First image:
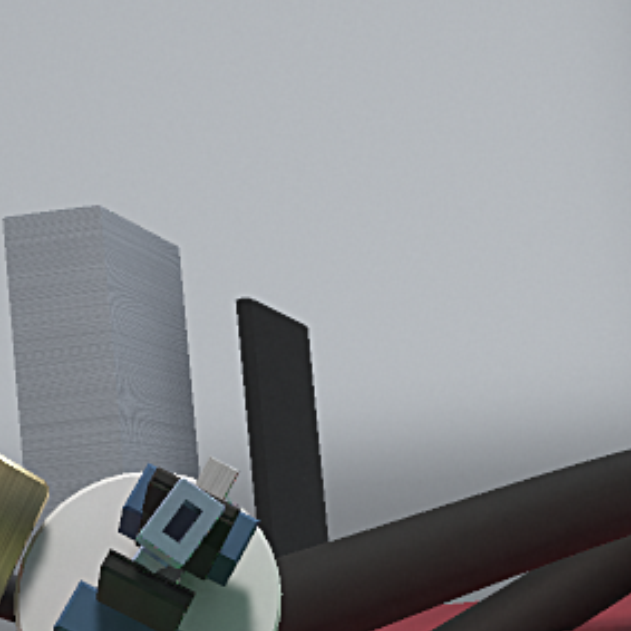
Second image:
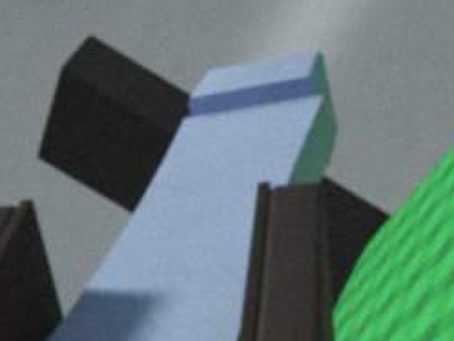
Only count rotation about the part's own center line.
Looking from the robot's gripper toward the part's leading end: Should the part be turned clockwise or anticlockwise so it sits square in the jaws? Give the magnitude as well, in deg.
7.0° clockwise
